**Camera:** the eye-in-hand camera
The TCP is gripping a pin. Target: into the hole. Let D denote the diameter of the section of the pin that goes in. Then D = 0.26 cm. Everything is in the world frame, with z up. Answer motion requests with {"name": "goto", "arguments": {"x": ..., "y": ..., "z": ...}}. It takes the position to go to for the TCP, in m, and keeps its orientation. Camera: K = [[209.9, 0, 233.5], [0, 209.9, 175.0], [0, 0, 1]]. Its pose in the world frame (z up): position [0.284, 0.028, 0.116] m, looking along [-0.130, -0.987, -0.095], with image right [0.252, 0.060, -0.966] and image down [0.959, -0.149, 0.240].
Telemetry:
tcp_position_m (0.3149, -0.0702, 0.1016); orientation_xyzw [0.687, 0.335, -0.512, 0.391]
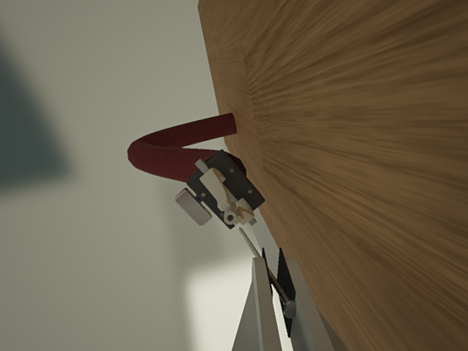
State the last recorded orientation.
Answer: [0.687, 0.335, -0.512, 0.391]

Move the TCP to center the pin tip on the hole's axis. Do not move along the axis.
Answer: {"name": "goto", "arguments": {"x": 0.3161, "y": -0.0713, "z": 0.1084}}

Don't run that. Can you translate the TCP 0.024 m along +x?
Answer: {"name": "goto", "arguments": {"x": 0.3389, "y": -0.0702, "z": 0.1016}}
